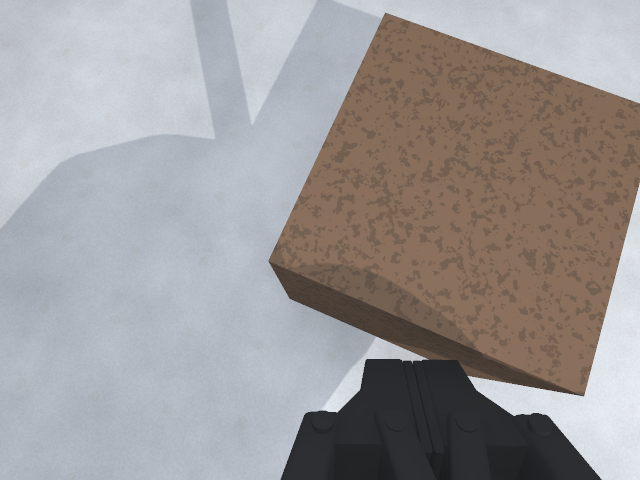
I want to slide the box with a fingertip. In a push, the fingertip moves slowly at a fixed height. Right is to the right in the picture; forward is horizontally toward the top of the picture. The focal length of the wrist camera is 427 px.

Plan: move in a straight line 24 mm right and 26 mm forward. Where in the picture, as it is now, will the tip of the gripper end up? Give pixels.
(491, 282)

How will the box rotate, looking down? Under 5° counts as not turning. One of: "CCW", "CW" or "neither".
CCW

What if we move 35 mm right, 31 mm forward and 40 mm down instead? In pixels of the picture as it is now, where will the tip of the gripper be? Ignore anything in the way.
(475, 284)

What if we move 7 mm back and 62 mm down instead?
(377, 388)
